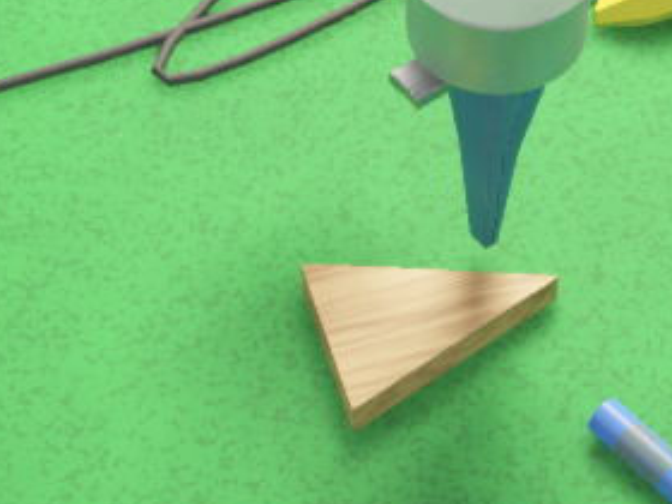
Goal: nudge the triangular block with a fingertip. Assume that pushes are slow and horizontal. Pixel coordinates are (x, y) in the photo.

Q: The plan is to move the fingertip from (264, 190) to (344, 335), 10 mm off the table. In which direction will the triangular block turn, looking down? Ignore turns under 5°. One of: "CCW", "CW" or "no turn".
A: CCW
